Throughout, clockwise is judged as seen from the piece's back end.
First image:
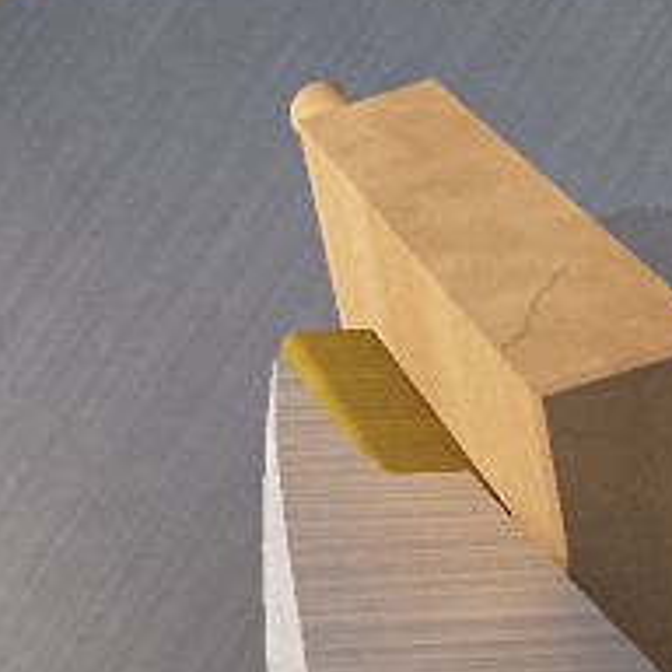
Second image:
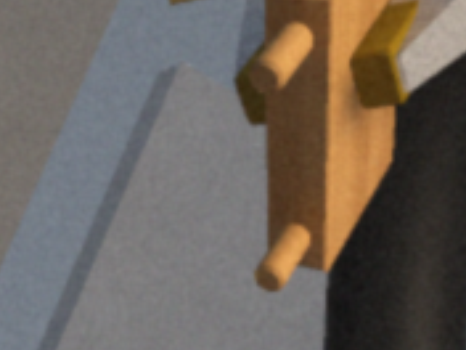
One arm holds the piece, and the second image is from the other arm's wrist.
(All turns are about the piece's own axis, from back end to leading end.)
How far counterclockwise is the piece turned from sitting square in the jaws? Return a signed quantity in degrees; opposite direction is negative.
17
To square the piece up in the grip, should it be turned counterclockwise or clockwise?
clockwise
